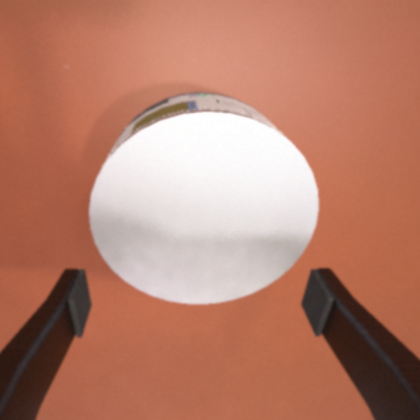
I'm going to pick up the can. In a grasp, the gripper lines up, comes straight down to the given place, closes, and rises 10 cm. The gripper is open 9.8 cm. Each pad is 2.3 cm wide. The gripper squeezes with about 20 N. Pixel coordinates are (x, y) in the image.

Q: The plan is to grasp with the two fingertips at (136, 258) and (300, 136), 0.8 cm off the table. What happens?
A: It's held firmly, and lifts cleanly.
